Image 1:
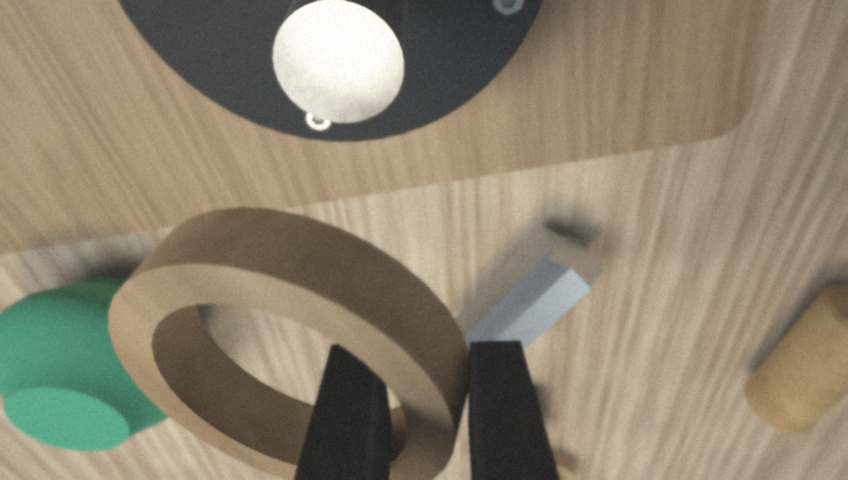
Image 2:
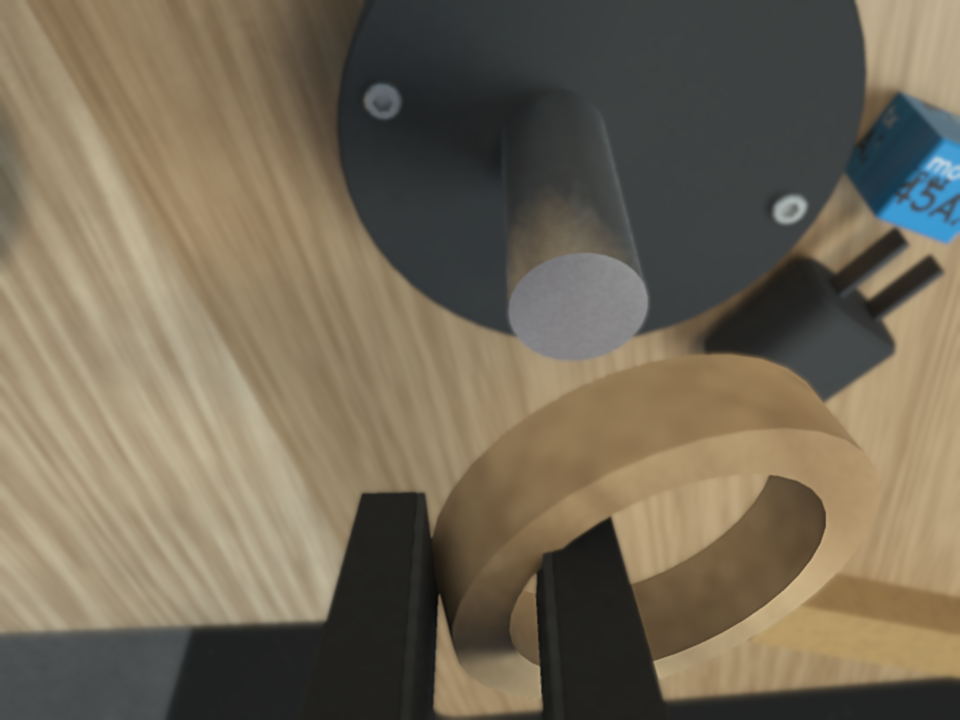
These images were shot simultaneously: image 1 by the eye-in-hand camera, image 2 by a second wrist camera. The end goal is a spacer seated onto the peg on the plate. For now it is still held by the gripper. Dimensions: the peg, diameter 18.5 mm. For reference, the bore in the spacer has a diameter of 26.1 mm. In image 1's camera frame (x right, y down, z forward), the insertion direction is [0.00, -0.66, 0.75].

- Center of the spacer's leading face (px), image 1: (309, 337)
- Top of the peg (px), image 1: (338, 65)
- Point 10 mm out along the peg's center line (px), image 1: (330, 100)
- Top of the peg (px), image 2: (577, 310)
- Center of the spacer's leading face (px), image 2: (631, 507)
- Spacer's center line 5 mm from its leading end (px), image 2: (655, 556)
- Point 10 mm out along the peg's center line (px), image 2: (585, 361)
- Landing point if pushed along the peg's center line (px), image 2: (584, 238)
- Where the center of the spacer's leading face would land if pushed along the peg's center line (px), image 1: (346, 134)
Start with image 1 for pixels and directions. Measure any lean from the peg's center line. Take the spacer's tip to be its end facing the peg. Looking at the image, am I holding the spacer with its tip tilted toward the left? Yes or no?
No
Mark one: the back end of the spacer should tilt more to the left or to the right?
right
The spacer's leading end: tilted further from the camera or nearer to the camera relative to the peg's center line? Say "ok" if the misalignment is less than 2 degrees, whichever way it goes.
Nearer
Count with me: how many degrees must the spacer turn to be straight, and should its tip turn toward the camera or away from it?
4 degrees, away from the camera.
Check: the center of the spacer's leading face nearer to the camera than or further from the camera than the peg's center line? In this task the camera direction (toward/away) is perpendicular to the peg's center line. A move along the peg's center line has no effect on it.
Further
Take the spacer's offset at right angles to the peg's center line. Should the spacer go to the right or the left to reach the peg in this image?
The left
